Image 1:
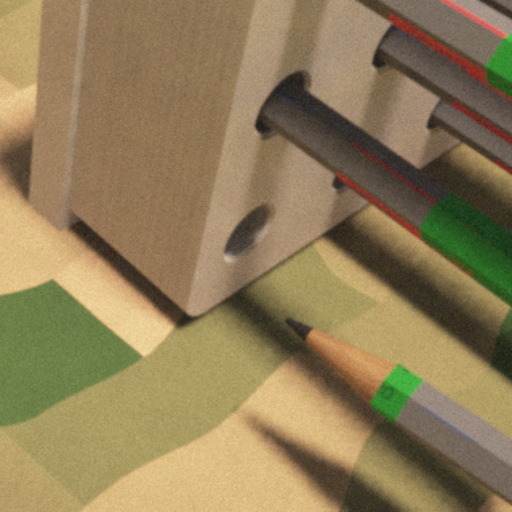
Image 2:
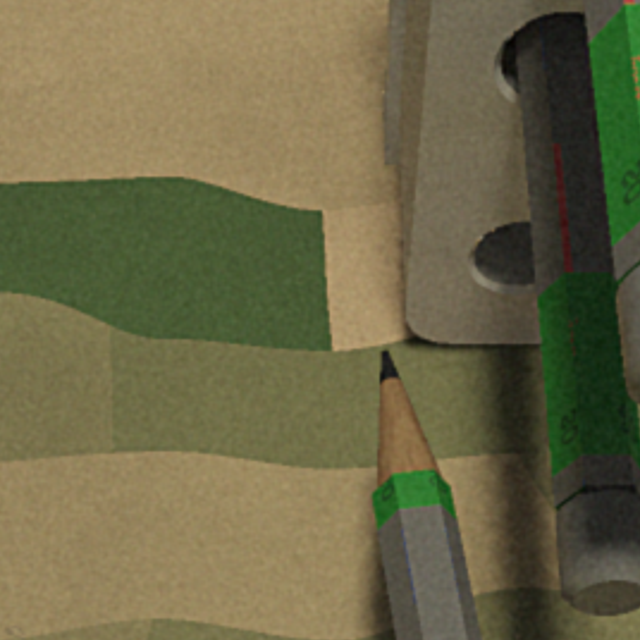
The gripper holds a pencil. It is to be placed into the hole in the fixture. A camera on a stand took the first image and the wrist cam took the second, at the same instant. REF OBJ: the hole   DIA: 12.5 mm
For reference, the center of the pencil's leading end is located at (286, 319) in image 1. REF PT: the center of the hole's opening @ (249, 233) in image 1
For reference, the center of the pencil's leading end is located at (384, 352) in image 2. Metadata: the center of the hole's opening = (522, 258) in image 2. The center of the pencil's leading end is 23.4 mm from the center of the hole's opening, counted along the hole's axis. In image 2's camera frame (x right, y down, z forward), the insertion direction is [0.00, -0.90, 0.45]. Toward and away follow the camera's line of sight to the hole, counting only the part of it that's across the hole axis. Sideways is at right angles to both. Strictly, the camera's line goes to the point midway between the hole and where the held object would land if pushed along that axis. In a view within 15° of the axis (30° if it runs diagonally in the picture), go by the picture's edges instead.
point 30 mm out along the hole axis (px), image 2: (537, 452)
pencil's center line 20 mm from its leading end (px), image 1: (389, 389)

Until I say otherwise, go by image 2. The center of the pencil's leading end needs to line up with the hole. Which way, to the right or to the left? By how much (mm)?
17 mm right

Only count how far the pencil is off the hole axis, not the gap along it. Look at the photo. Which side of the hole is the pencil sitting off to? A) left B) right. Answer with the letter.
A
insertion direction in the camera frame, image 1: [-0.65, -0.57, 0.50]
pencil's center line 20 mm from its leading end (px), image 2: (412, 497)
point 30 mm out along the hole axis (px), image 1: (371, 331)

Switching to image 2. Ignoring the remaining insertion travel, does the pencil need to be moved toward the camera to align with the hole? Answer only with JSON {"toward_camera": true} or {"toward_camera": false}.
{"toward_camera": false}

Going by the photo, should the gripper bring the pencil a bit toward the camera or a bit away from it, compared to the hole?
A bit away from the camera, 13 mm.
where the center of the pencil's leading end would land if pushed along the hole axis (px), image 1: (188, 236)

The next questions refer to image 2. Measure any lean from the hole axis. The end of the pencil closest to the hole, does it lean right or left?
It leans left.

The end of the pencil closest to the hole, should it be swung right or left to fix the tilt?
It should be swung right.
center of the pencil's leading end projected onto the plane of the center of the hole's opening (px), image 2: (380, 199)

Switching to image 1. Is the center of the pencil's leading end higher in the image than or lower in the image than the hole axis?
lower

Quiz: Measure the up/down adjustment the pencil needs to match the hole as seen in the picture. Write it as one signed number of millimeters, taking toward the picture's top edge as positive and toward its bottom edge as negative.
+8 mm
